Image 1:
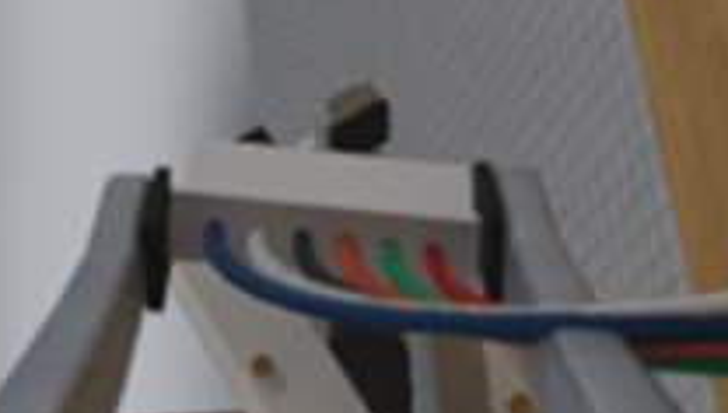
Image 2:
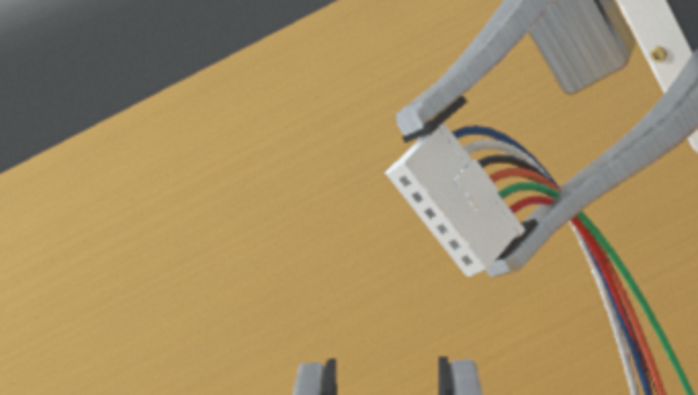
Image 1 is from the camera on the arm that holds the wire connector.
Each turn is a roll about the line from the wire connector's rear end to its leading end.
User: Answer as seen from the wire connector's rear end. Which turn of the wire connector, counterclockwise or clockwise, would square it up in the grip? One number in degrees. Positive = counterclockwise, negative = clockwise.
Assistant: 7
